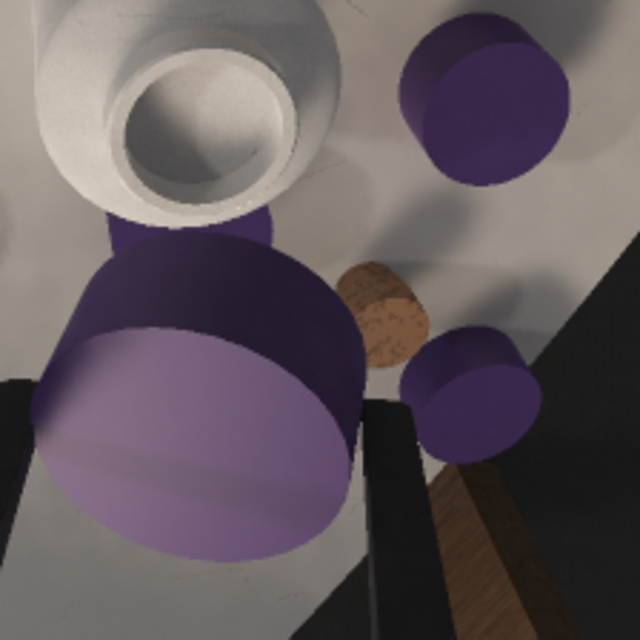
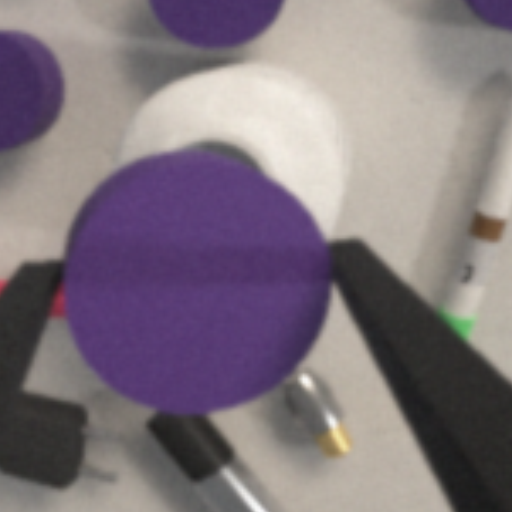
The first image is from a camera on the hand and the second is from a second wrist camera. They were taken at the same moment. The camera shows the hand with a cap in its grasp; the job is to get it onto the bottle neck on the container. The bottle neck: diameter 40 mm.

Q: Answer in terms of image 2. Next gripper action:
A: Swing the cap's back end 22° to the left and 3° toward the bottom of the picture, pivoting on its leading end. Move the cap 8.6 mm to the left and 1.0 mm toward the bottom of the picture. Then push it straight on.
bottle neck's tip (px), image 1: [204, 135]
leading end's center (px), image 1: [219, 354]
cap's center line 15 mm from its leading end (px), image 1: [197, 422]
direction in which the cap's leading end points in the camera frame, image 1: [0.15, -0.53, 0.84]
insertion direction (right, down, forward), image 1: [-0.23, -0.52, 0.83]
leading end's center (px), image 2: [182, 264]
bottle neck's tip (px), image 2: [210, 199]
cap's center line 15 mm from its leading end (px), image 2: [195, 283]
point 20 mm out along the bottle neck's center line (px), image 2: [194, 214]
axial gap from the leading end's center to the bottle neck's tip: 68.0 mm
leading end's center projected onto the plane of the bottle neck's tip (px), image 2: [242, 196]
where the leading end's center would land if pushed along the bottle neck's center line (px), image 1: [162, 139]
